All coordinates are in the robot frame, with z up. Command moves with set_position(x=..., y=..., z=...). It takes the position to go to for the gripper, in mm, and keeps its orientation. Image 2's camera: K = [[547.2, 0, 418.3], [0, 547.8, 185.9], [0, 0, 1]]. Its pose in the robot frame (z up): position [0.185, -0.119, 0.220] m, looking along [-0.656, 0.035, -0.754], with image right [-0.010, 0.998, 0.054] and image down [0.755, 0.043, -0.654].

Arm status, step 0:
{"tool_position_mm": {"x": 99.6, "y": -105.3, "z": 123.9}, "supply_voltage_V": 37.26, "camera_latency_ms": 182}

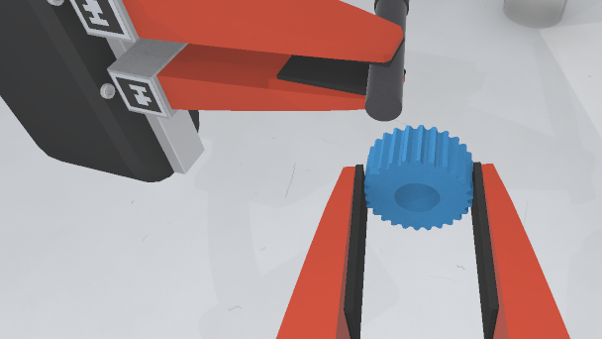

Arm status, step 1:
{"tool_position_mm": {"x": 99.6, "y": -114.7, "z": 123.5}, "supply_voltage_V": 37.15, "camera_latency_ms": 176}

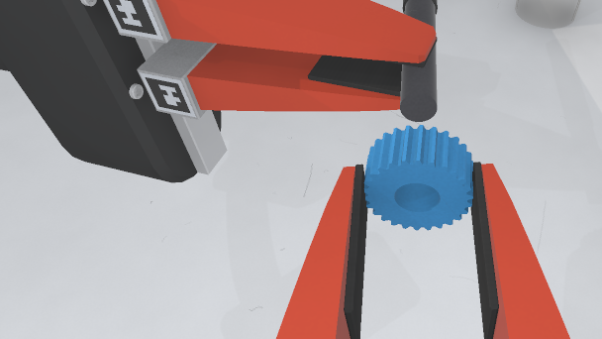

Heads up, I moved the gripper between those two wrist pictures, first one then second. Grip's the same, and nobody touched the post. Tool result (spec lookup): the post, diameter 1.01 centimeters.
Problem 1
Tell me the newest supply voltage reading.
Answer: 37.15 V
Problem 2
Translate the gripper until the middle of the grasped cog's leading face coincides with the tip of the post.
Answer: set_position(x=77.7, y=-115.3, z=122.0)
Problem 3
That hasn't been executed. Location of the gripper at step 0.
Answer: {"x": 99.6, "y": -105.3, "z": 123.9}
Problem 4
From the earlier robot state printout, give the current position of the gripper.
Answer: {"x": 99.6, "y": -114.7, "z": 123.5}
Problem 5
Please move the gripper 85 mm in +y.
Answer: set_position(x=99.6, y=-29.7, z=123.5)
